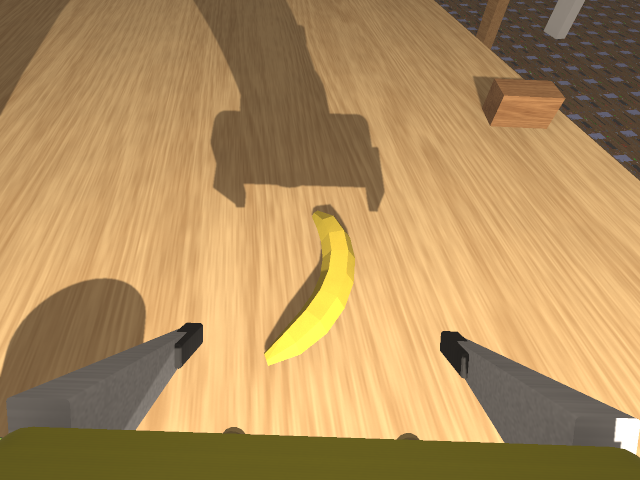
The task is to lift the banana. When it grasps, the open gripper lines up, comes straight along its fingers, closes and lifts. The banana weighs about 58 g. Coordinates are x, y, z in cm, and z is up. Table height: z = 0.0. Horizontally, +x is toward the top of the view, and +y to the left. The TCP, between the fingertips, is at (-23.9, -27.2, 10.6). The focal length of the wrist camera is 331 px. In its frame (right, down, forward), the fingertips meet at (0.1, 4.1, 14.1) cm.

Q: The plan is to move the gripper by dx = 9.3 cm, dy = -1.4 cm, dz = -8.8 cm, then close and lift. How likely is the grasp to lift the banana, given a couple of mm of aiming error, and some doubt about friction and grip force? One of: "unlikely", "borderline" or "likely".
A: borderline
